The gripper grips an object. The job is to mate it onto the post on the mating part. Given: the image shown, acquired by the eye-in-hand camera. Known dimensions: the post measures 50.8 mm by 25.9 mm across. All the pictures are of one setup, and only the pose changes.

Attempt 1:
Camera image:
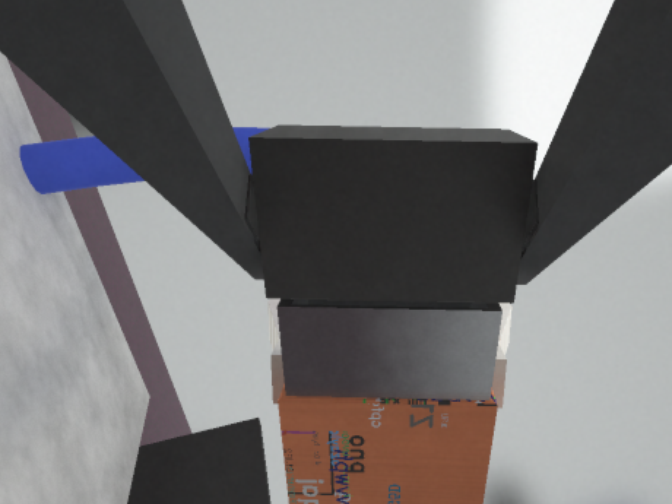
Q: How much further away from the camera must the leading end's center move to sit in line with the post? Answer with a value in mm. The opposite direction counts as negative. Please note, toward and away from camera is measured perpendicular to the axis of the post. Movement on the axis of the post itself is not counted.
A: 0.0
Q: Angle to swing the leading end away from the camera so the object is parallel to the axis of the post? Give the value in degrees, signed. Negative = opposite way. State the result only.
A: 0
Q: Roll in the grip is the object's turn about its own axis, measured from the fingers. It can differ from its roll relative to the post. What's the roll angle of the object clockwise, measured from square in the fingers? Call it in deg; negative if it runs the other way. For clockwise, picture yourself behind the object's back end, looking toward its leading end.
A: 0
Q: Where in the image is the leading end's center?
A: [390, 278]
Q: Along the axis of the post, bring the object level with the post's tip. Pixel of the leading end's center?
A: [390, 288]
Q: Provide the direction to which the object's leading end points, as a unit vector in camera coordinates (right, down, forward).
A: [-0.02, 0.86, 0.51]
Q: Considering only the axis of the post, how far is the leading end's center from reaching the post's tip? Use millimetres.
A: 2.5 mm

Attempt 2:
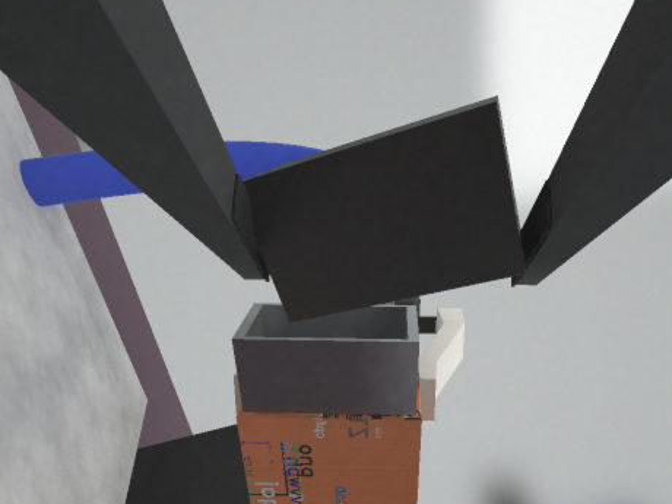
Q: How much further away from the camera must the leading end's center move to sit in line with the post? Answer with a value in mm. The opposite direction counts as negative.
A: 18.0
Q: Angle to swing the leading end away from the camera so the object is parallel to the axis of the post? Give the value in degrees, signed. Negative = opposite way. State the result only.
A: 4
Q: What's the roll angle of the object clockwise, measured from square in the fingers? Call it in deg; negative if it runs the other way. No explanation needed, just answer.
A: 11
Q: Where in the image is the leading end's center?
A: [409, 278]
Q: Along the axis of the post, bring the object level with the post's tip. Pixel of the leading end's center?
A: [407, 348]
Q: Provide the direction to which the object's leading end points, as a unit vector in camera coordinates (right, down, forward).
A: [0.28, 0.85, 0.44]
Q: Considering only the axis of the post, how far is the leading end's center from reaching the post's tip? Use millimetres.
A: 19.3 mm

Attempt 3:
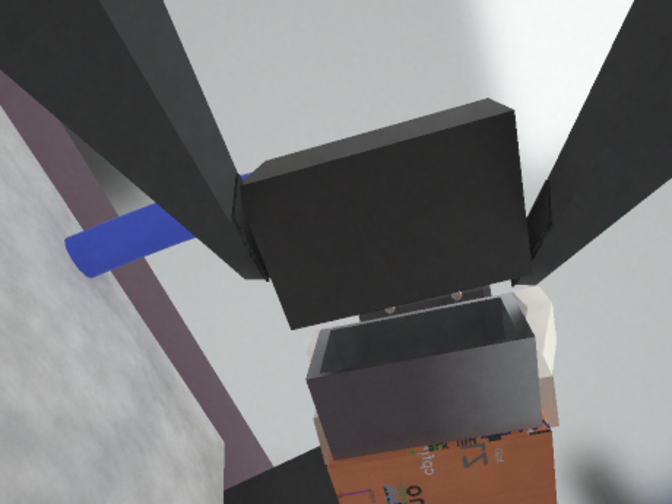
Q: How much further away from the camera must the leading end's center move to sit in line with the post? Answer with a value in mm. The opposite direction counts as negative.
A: -9.0
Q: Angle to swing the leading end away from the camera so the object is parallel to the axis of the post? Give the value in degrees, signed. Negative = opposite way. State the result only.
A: -2
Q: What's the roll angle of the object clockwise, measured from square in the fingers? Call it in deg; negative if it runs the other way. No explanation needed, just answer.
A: 0
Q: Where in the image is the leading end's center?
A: [406, 279]
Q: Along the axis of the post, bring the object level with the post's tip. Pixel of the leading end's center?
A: [414, 317]
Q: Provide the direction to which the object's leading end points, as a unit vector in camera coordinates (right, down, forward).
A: [0.25, 0.82, 0.52]
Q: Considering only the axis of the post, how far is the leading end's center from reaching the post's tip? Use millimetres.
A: 10.5 mm

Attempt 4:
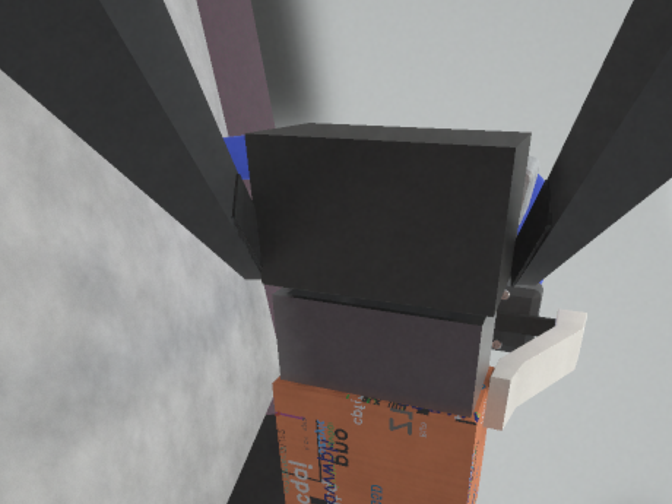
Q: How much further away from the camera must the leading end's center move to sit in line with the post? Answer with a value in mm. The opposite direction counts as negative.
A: 0.3
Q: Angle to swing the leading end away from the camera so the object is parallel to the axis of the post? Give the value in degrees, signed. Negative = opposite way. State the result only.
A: 0
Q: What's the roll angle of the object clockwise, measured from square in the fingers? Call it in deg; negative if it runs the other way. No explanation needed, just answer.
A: 18
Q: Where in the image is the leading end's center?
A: [391, 278]
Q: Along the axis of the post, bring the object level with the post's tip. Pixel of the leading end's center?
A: [391, 290]
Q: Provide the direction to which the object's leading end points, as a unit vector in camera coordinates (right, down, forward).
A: [-0.01, 0.86, 0.51]
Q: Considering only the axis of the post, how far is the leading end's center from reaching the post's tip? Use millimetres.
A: 3.0 mm
